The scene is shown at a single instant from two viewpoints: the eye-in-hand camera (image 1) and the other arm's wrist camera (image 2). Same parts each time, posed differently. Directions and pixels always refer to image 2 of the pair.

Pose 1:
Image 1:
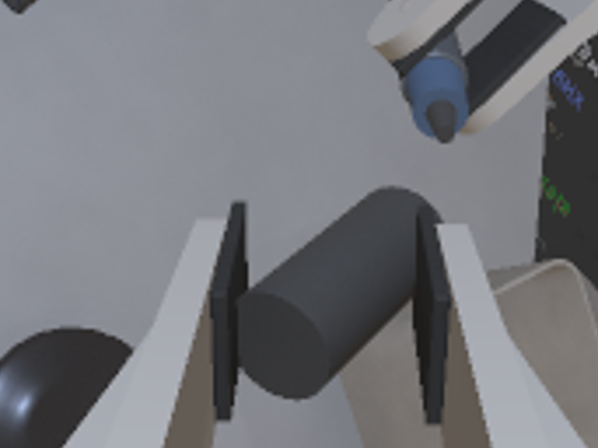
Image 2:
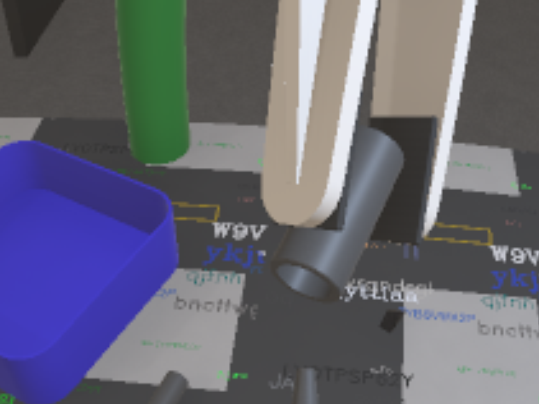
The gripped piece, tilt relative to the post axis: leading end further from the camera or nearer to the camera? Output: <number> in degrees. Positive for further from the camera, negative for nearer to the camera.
-21

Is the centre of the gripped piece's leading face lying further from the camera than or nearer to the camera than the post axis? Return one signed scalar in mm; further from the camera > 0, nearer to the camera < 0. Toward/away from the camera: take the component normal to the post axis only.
11

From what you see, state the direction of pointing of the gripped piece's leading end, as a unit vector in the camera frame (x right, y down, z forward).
[-0.42, 0.85, -0.31]

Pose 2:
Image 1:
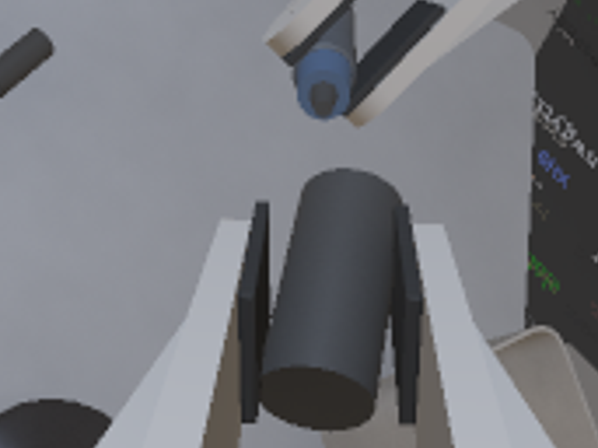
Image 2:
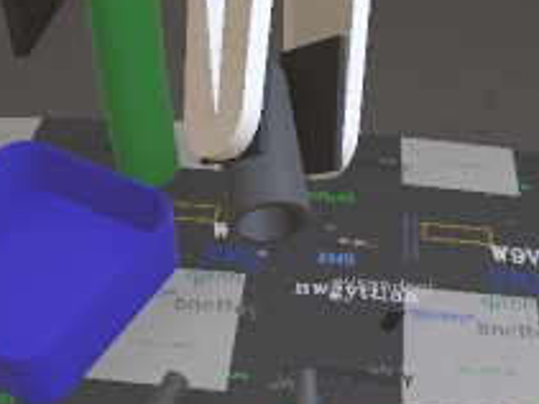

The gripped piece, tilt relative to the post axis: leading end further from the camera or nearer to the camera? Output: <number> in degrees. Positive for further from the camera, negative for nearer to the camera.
-23

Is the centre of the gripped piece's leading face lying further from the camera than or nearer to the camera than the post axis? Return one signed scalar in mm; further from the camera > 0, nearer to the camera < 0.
1

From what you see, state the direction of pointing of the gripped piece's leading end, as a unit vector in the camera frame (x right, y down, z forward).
[0.15, 0.92, -0.38]
